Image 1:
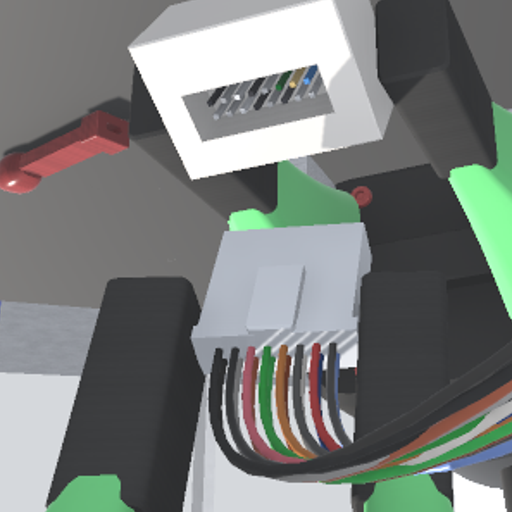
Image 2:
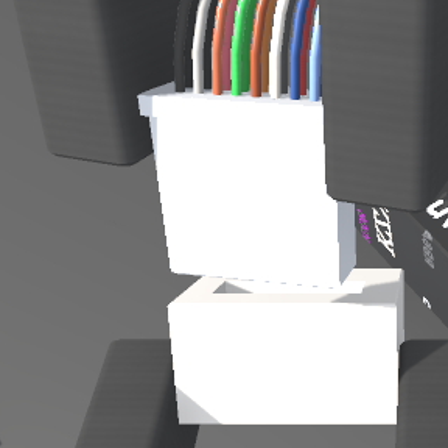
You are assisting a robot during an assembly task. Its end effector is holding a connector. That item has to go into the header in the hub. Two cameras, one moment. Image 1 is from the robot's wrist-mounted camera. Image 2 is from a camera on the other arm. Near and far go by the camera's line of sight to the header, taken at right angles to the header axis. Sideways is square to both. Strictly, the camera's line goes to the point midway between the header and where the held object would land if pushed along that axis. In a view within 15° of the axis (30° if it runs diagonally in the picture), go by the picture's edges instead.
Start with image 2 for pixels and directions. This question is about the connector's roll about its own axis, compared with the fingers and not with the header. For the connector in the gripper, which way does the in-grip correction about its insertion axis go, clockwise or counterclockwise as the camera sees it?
clockwise
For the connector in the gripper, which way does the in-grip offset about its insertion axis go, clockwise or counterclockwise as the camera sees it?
counterclockwise
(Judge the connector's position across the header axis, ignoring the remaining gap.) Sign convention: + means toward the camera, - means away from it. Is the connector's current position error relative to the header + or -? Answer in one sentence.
The error is +.
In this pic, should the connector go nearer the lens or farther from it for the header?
Farther
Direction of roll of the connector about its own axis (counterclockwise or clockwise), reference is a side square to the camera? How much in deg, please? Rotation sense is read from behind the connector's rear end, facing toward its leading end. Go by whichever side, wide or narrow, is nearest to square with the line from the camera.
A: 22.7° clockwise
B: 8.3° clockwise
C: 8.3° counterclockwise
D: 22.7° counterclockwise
A
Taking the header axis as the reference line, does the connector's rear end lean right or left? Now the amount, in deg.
left, 1.0°
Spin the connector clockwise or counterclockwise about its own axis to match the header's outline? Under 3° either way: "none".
counterclockwise
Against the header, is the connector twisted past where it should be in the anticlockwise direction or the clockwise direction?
clockwise
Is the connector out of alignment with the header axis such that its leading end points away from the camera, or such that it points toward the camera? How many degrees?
away, 11.2°
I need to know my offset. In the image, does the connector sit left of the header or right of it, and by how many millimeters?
Left of it, 2.9 mm
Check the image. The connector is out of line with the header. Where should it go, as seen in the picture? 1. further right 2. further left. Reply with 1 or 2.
1
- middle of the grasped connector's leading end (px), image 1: (299, 242)
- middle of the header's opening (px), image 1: (257, 104)
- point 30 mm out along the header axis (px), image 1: (182, 226)
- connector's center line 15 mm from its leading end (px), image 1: (282, 326)
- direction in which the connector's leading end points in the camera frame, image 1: [0.03, -0.71, 0.71]
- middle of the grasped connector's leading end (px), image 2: (265, 270)
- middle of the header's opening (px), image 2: (291, 286)
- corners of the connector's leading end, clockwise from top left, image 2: (171, 274), (197, 251), (356, 266), (339, 290)
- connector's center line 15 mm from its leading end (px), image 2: (253, 135)
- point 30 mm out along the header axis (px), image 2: (278, 50)
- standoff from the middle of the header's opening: 6.4 mm
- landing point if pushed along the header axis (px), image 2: (268, 325)
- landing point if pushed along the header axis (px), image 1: (309, 218)
